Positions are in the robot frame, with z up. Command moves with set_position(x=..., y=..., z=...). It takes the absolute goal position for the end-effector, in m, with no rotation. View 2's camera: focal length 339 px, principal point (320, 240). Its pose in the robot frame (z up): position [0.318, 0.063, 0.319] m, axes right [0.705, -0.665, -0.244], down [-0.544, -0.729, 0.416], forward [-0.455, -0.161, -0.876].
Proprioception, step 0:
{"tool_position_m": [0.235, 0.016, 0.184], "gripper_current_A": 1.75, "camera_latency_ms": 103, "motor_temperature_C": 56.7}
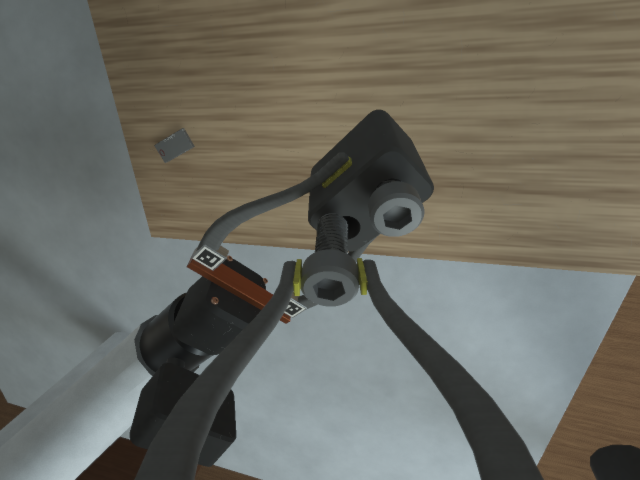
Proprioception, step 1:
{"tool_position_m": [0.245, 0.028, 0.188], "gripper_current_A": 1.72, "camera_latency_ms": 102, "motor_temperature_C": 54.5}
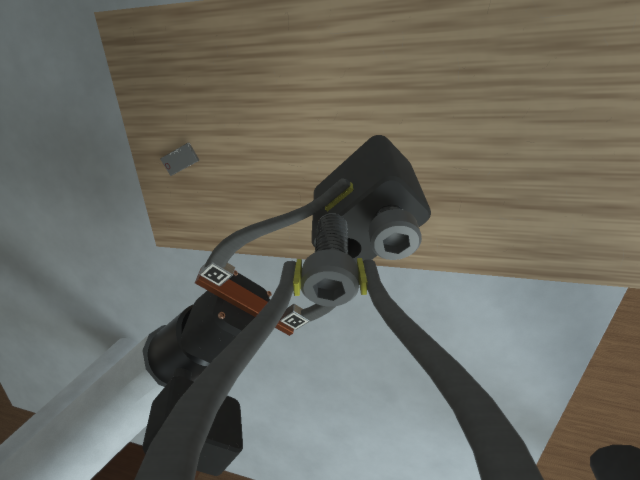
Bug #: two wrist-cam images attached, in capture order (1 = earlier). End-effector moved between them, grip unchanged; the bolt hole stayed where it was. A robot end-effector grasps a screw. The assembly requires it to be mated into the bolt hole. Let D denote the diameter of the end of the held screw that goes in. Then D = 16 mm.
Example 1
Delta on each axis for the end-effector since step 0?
[0.010, 0.012, 0.004]
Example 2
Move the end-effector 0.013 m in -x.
set_position(x=0.232, y=0.028, z=0.188)
